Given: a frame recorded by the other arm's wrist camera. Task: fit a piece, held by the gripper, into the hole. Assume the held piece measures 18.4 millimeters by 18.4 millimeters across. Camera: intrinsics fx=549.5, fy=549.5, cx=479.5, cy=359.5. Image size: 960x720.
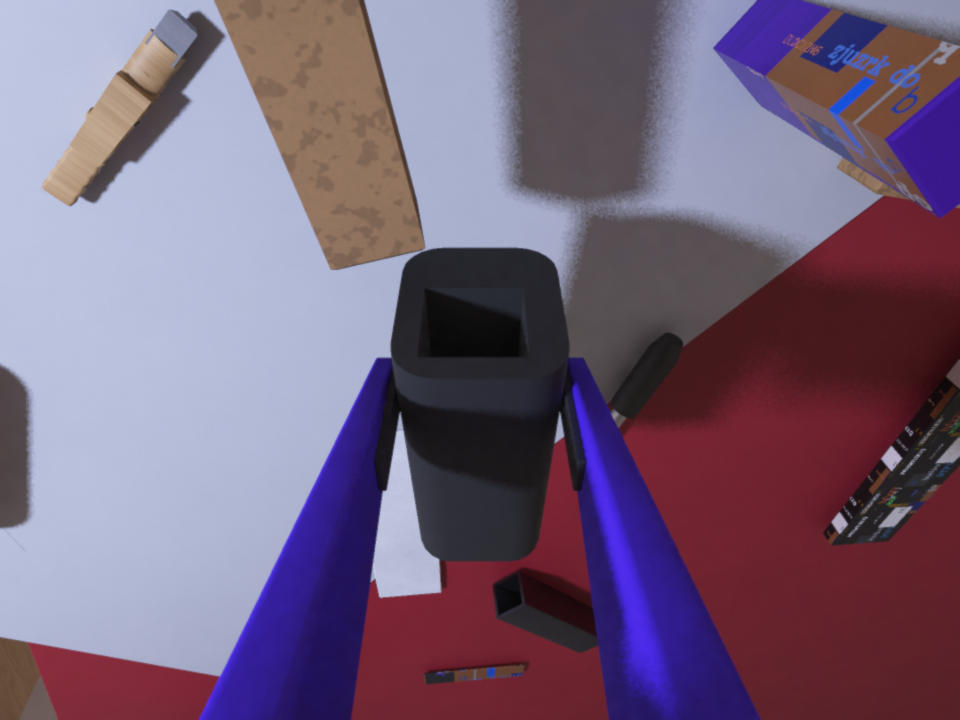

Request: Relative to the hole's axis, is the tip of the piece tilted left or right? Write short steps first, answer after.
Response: Tip at (377, 237)
30 mm back along its center line: (325, 81)
If it were straight, that would be at (353, 78)
The difference has a component of 28.8 px left
At about 6.24 px/mm, that's 28.8 / 6.24 = 4.6 mm
Its rear end leans asin(4.6 / 30) = 9° that way, so its tip points right
Answer: right
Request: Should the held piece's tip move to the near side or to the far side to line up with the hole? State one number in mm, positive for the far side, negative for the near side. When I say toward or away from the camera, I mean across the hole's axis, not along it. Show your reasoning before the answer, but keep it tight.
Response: Tip at (377, 237), hole at (473, 320)
Gap along the axis ≈ 8.7 mm
Pushed straight in, it lands at (383, 272)
Its miss has a component of 55.1 px to the far side
Scale that way ≈ 3.09 px/mm
Offset = 55.1 / 3.09 = 17.8 mm
Answer: -17.8
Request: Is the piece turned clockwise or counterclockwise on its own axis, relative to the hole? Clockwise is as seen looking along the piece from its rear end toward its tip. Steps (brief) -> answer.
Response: Across its tip, its midline runs from (337, 246) to (418, 227)
Matched to the hole, that would run from (338, 242) to (418, 231)
So it's rolled about 10° counterclockwise
Answer: counterclockwise
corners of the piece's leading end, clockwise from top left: (338, 224), (414, 207), (421, 250), (336, 270)
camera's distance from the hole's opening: 10.6 cm
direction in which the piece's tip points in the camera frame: [0.15, 0.68, 0.71]
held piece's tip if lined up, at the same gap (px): (473, 284)
